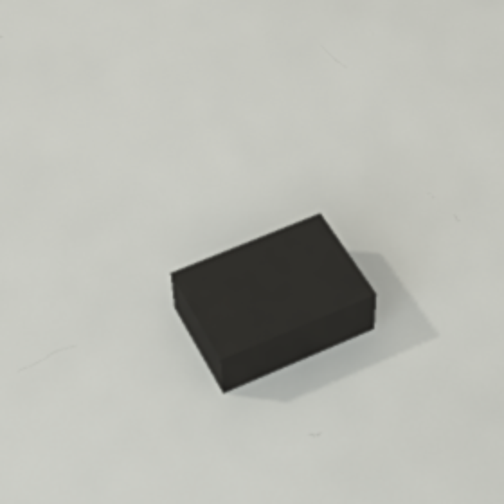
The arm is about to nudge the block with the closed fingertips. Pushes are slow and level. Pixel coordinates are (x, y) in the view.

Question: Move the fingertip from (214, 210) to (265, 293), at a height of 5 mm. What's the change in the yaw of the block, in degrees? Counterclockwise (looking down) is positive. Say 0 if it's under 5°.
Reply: 0
